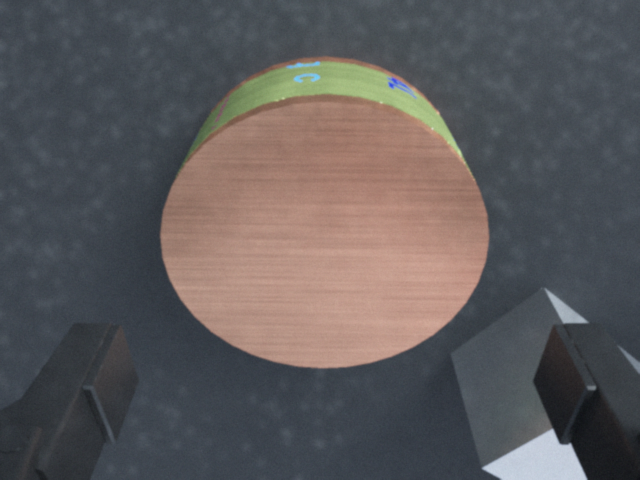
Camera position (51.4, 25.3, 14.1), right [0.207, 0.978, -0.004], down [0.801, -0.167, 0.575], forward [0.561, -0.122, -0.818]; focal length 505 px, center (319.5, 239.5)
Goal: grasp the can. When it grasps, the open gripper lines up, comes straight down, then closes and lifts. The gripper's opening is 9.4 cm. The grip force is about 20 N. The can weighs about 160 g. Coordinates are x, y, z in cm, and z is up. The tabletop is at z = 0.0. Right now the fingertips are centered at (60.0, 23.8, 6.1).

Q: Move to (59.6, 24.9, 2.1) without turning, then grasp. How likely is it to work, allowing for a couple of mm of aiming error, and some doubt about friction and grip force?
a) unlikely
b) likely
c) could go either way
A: a

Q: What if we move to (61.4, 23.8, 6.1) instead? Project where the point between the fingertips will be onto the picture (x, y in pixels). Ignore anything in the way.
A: (348, 391)
